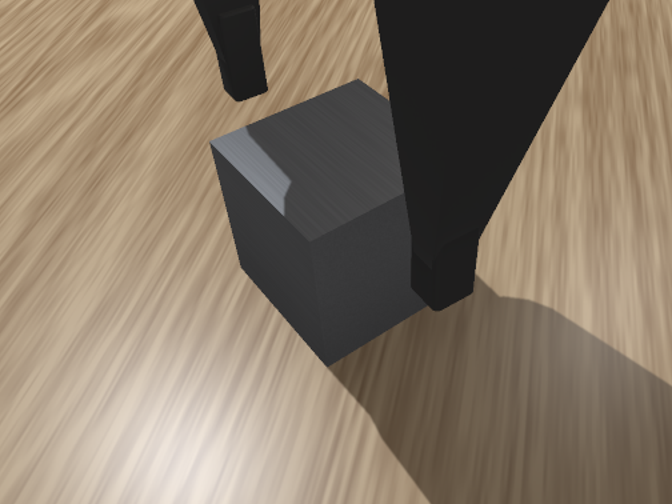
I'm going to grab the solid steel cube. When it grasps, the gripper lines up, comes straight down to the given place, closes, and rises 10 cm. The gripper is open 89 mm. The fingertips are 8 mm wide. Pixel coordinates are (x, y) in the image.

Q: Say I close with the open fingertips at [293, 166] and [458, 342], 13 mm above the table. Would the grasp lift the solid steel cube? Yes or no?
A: Yes
